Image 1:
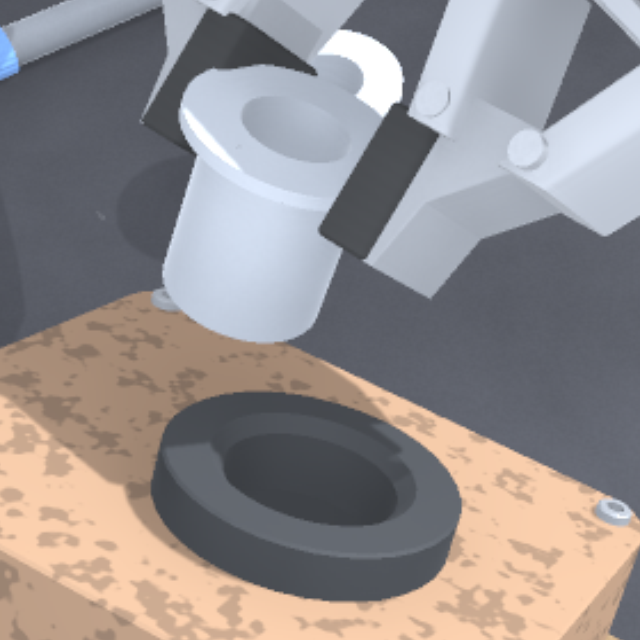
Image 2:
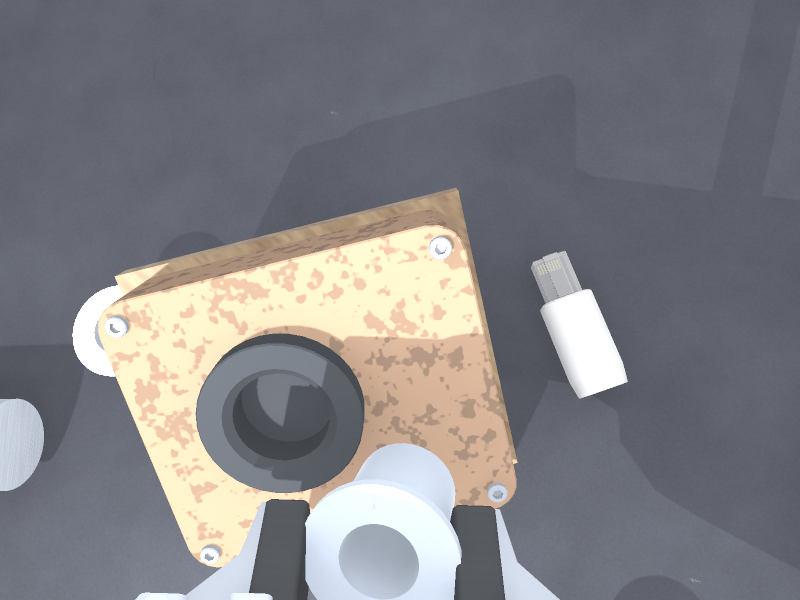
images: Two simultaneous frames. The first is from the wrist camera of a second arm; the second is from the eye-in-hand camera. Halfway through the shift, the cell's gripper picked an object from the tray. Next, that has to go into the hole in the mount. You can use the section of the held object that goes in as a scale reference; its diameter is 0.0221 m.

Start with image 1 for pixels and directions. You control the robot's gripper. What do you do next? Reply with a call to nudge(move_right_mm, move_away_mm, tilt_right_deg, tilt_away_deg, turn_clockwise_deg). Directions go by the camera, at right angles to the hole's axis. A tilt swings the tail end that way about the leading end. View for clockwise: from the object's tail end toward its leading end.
nudge(15.1, -27.5, -5, 12, 0)
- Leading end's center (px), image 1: (241, 289)
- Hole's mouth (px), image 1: (314, 466)
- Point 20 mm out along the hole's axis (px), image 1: (353, 325)
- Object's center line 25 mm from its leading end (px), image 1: (292, 140)
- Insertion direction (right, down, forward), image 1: [-0.27, 0.89, 0.38]
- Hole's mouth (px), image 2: (279, 422)
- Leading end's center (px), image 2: (405, 490)
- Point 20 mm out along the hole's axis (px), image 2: (260, 471)
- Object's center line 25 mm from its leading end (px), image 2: (380, 555)
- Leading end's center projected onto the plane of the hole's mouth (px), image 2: (405, 467)
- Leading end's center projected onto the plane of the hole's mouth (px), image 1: (227, 346)
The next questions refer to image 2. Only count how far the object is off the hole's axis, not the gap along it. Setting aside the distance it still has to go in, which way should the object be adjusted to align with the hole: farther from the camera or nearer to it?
Nearer
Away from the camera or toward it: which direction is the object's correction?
Toward the camera.
